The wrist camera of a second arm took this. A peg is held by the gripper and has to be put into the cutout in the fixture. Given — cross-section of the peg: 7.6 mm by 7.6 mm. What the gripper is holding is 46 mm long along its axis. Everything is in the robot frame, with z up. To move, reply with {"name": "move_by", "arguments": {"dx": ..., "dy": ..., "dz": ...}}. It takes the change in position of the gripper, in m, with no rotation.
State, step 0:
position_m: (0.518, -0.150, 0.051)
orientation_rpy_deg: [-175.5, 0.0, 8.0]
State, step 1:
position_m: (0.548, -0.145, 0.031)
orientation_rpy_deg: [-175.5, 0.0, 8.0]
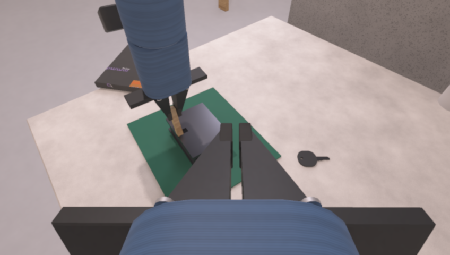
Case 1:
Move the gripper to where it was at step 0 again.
{"name": "move_by", "arguments": {"dx": -0.030, "dy": -0.005, "dz": 0.020}}
